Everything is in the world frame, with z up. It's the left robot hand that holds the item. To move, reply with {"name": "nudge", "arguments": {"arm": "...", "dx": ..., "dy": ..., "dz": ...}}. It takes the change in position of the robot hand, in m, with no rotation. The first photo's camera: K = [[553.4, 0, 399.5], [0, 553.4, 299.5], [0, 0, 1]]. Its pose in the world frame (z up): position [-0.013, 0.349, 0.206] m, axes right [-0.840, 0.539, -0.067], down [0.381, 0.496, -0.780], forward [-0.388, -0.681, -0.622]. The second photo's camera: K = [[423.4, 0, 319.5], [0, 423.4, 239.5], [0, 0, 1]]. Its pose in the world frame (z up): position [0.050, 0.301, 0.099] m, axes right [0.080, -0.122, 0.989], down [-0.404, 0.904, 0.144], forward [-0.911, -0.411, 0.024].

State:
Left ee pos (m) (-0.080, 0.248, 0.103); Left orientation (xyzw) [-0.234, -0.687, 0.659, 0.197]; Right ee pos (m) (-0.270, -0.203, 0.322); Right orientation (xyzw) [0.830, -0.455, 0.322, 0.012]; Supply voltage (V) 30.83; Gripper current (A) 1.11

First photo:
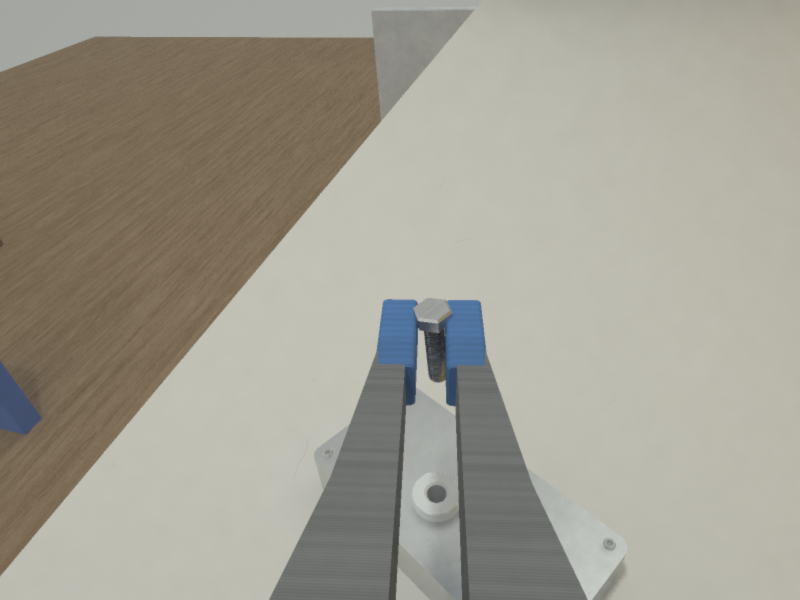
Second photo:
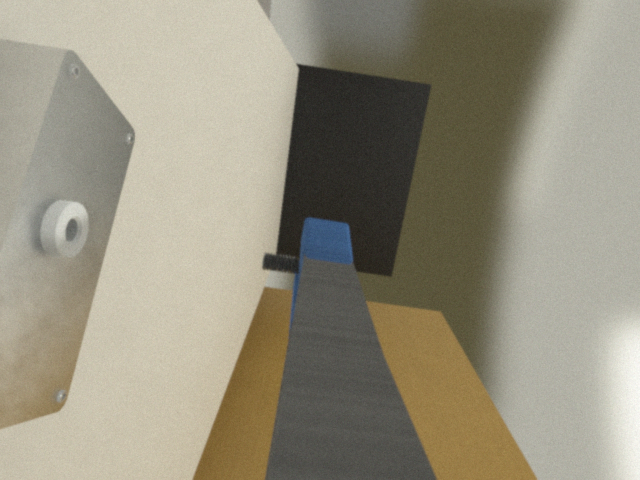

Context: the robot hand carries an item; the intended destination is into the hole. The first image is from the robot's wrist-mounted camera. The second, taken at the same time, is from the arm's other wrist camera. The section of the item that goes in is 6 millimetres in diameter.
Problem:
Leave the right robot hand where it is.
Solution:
{"name": "nudge", "arguments": {"arm": "right", "dx": 0.000, "dy": 0.000, "dz": 0.000}}
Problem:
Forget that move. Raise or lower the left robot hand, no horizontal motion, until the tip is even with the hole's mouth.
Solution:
{"name": "nudge", "arguments": {"arm": "left", "dx": 0.000, "dy": 0.000, "dz": -0.060}}
